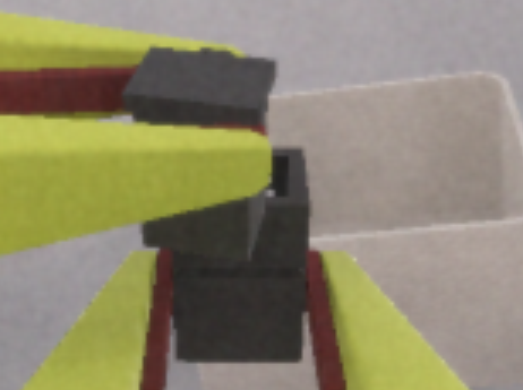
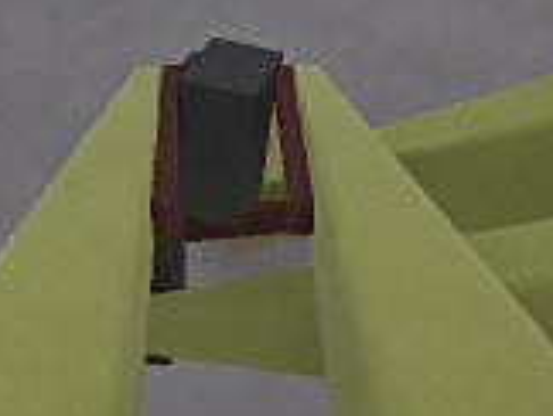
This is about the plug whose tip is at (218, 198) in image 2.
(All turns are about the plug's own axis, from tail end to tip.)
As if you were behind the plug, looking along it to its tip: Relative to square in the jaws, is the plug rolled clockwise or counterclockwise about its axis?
Clockwise

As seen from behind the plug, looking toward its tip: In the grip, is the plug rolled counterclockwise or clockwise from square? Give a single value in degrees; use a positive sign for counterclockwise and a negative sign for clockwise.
-18

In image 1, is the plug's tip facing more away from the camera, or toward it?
Away

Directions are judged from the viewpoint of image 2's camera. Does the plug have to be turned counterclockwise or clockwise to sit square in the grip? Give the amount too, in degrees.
Counterclockwise, 18 degrees
